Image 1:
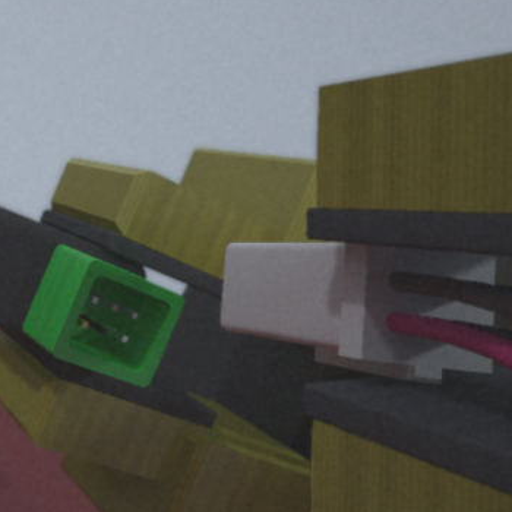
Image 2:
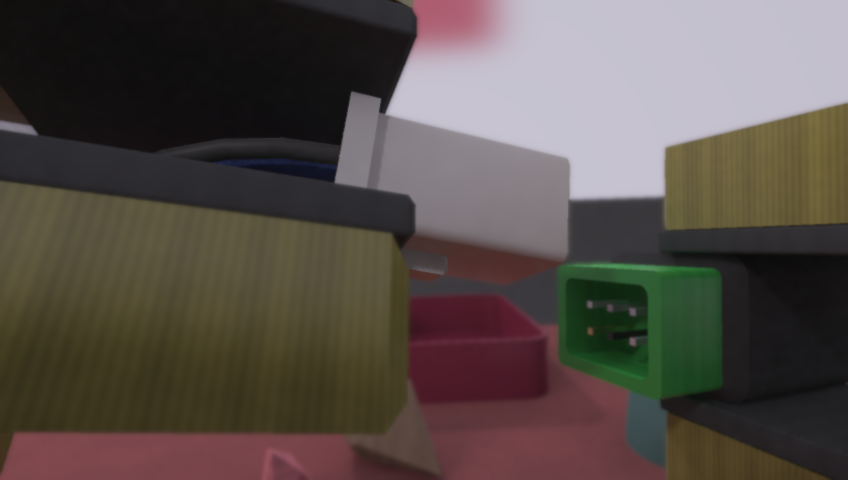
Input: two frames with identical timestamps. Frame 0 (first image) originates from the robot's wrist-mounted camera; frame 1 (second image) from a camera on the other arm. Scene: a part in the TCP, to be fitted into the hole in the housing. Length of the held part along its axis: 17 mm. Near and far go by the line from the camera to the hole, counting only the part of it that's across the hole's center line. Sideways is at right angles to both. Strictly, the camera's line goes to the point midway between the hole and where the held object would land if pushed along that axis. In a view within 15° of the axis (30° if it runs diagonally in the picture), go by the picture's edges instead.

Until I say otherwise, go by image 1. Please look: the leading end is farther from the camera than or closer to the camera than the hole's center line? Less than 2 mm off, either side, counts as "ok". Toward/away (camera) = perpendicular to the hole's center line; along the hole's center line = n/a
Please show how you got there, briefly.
Image 1: leading end at (268,291), hole at (120,325)
Image 2: leading end at (534,227), hole at (602,323)
Let g be the gap along the axis, d the offset away from image 1's camera, and s the offset downward in image 1
s ≈ -9.9 mm
In image 1 it looks 10.7 mm out along the axis: 0.63 g + 0.77 d + 0.08 s = 10.7
In image 2 it looks 4.0 mm out along the axis: 0.74 g - 0.65 d + 0.17 s = 4.0
Solving: g = 12.1 mm, d = 5.0 mm
So: farther

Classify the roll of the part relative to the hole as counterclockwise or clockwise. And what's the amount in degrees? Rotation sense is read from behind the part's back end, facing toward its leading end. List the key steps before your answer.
Across its leading end, its midline runs from (265,334) to (271,249)
Matched to the hole, that would run from (257,332) to (279,251)
So it's rolled about 13° counterclockwise
So: counterclockwise, 13 degrees

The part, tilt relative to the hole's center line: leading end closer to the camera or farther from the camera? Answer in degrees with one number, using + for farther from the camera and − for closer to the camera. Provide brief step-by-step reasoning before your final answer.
Leading end at (268,291)
10 mm back along its center line: (353,299)
If it were straight, that would be at (359,324)
The difference has a component of 12.9 px closer to the camera
At about 8.18 px/mm, that's 12.9 / 8.18 = 1.6 mm
Its back end leans asin(1.6 / 10) = 9° that way, so its leading end points farther from the camera
So: 9

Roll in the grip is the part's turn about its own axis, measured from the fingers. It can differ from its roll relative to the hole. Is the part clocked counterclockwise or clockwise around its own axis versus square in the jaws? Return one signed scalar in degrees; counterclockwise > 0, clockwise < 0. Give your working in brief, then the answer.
Across its leading end, its midline runs from (265,334) to (271,249)
Square in the fingers, that would run from (270,334) to (266,248)
So it's rolled about 8° clockwise
So: -8

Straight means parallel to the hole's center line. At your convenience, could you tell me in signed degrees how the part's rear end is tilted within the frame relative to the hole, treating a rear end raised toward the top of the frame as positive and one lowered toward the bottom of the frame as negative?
+10°

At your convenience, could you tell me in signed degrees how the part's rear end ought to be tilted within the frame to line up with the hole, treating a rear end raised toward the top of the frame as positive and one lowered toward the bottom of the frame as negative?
-10°
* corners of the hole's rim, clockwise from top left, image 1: (97,273), (173,304), (143,374), (65,347)
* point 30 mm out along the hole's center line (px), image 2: (309,348)
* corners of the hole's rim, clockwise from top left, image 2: (565,277), (647,285), (648,382), (566,354)
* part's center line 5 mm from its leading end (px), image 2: (479,216)
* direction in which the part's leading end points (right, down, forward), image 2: [0.96, 0.18, 0.20]
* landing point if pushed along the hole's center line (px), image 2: (643,228)
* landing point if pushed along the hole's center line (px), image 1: (187,262)
